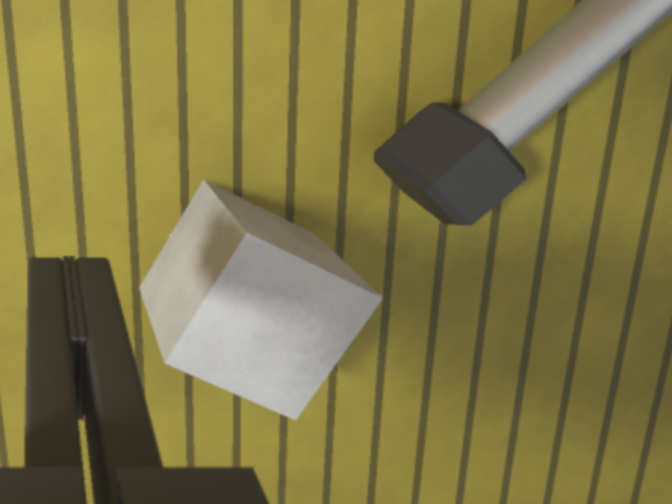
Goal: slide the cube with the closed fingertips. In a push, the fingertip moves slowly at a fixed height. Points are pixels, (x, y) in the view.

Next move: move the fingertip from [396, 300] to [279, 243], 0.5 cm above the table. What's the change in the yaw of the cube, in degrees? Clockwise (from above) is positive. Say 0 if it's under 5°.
-30
